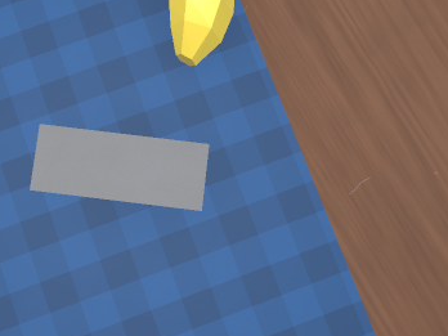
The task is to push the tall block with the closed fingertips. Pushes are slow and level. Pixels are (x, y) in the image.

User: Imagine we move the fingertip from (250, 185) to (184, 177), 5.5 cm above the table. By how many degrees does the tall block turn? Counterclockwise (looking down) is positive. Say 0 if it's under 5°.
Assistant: 0
